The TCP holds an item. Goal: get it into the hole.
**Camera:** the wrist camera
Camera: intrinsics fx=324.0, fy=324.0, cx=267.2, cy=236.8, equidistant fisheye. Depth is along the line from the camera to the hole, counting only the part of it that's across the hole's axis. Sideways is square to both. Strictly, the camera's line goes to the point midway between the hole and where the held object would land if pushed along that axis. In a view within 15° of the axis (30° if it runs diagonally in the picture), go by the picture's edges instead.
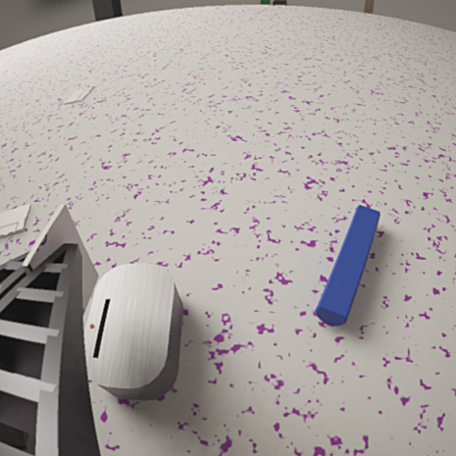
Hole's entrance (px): (101,327)
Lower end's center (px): (85,303)
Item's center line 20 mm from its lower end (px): (61,262)
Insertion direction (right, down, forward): [-0.01, 0.66, 0.75]
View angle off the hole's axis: 37°
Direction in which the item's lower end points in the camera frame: [-0.03, 0.72, 0.69]
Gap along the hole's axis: 14.3 mm
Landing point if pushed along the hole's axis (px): (102,323)
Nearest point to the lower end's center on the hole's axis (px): (84,307)

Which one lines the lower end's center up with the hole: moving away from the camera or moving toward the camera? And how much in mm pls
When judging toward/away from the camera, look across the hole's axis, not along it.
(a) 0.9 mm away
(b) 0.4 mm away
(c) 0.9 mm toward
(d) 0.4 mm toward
c

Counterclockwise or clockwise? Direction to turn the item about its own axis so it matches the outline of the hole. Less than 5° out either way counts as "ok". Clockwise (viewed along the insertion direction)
ok

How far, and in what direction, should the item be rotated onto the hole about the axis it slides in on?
3 degrees counterclockwise

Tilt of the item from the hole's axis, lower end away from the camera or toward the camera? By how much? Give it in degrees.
2° toward
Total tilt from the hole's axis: 5°
